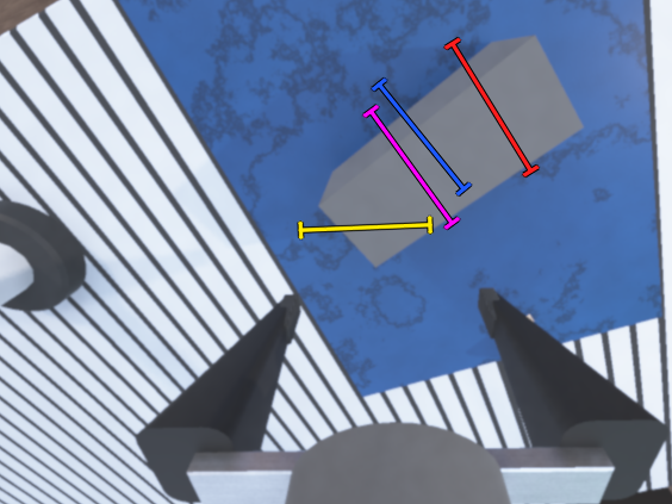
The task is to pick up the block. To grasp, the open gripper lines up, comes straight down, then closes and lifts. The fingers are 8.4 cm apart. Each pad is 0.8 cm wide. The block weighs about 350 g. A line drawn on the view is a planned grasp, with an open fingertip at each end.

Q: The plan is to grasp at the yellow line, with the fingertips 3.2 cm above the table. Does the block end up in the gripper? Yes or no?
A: No
